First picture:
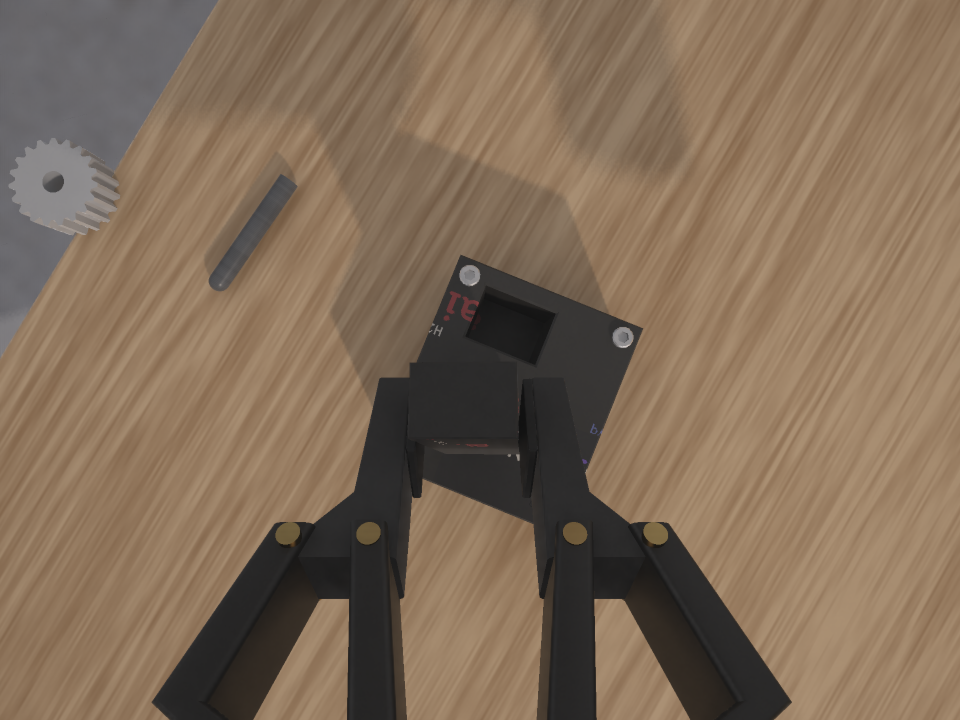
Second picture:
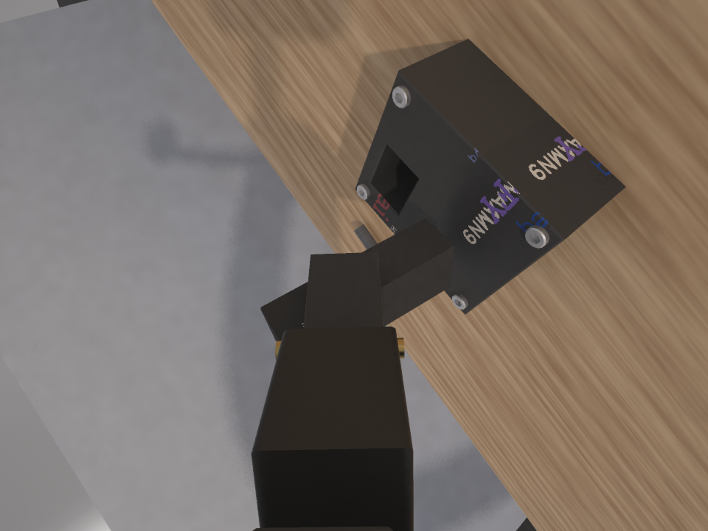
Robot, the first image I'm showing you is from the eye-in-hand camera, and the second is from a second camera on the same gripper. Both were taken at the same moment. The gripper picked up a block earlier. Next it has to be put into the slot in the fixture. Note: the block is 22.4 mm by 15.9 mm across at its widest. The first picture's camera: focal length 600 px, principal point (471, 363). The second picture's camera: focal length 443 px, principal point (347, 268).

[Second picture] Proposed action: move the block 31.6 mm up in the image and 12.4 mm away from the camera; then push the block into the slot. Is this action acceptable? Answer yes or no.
No. Tilt the block's tail end 5° down in the image and 10° towards the camera, pivoting on its leading end. Roll it 22° clockwise, as seen from its tail end. Then make that move, and slide it straight in.
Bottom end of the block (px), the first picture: (483, 428)
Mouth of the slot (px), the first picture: (510, 324)
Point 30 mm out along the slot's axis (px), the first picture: (517, 314)
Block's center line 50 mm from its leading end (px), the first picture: (468, 408)
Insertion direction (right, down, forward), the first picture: [0.00, 0.03, 1.00]
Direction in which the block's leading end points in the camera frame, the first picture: [0.08, 0.20, 0.98]
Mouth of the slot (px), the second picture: (391, 181)
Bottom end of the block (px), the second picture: (438, 252)
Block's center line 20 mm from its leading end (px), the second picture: (392, 279)
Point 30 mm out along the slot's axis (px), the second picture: (331, 217)
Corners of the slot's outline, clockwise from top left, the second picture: (385, 144), (417, 179), (397, 215), (369, 183)
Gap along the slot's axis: 8.5 mm
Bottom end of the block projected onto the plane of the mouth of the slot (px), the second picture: (454, 241)
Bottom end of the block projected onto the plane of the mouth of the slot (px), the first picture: (482, 426)
